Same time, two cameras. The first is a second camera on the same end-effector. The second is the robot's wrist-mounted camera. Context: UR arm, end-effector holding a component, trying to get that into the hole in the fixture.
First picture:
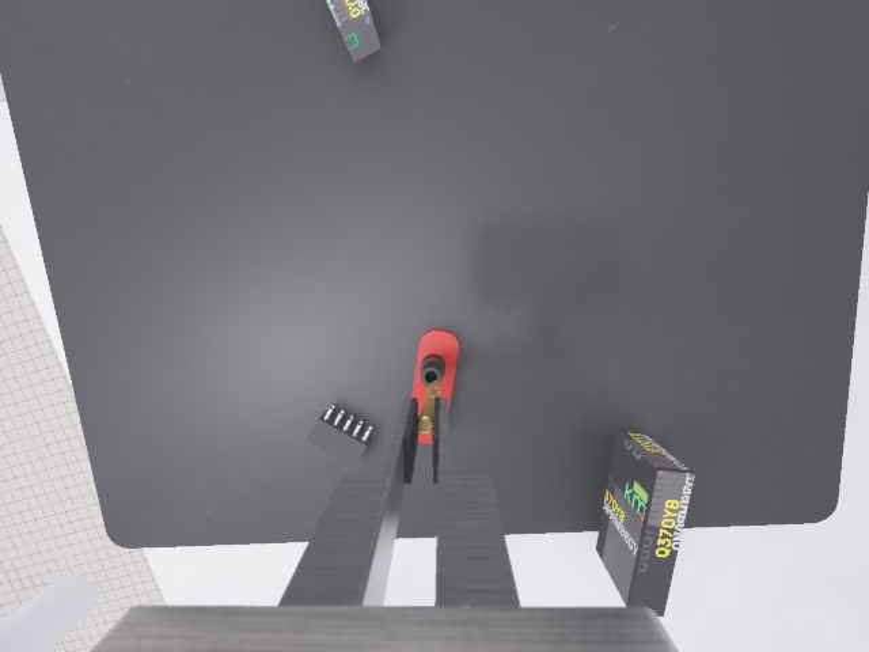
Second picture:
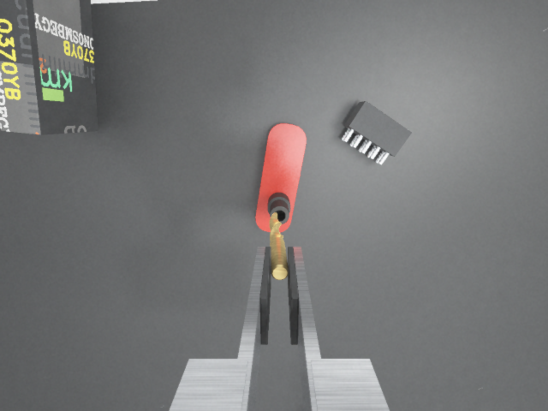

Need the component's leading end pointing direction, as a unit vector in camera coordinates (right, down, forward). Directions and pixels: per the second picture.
[-0.05, -0.32, 0.95]
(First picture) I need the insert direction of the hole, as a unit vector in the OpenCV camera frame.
[0.05, -0.16, 0.99]
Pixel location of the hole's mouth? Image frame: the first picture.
[431, 377]
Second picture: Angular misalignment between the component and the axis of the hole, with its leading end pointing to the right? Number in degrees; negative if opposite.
-2
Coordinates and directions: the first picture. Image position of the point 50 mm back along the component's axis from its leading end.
[428, 412]
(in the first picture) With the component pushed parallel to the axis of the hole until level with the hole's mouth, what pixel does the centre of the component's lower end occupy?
[436, 381]
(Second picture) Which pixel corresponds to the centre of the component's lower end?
[274, 217]
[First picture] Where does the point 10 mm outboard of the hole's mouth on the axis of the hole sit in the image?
[430, 381]
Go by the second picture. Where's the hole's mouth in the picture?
[279, 215]
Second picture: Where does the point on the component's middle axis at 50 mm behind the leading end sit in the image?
[278, 254]
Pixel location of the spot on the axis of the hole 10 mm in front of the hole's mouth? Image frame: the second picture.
[279, 220]
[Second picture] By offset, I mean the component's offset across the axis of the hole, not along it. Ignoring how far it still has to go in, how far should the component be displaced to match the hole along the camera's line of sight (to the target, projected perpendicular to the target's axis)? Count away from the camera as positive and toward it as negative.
+2.6 mm
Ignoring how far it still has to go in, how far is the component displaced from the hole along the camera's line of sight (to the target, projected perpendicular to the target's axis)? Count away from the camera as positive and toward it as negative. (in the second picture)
-2.6 mm
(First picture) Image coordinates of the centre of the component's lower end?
[435, 386]
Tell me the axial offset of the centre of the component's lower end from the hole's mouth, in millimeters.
11.6 mm
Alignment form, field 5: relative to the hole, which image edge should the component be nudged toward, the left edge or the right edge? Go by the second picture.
Right edge
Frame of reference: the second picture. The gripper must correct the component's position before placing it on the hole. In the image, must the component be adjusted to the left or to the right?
To the right
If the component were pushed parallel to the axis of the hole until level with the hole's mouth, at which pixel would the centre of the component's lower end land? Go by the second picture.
[274, 212]
